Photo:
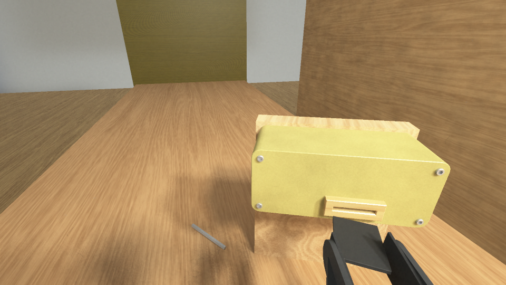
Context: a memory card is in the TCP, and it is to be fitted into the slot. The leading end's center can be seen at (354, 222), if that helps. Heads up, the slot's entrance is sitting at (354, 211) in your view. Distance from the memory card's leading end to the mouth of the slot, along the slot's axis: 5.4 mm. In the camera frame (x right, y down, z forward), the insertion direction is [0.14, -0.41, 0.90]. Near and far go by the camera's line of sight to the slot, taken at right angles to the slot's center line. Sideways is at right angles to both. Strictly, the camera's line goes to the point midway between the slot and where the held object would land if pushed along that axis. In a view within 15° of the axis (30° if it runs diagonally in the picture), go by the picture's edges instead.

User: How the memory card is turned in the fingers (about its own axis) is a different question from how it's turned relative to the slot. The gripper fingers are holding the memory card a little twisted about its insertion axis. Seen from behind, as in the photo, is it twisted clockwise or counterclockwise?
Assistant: Clockwise
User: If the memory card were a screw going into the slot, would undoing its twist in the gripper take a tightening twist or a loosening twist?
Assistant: It would take a loosening twist of 4 degrees.
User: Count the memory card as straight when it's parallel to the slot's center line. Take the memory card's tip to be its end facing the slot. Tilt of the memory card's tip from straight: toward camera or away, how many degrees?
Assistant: Away, 9°
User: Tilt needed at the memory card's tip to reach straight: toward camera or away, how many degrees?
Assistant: Toward, 9°
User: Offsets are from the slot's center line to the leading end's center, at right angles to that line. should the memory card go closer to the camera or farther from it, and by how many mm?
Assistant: closer to the camera, 3 mm
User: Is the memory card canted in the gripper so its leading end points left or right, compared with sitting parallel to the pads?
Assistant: Right
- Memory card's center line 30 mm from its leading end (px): (361, 262)
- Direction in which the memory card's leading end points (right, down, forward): [0.29, -0.30, 0.91]
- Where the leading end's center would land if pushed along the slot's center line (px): (351, 215)
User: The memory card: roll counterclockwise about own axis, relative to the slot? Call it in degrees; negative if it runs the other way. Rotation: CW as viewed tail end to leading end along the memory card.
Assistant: -2
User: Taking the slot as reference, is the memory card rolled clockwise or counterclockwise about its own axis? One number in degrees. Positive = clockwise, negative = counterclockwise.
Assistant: 2
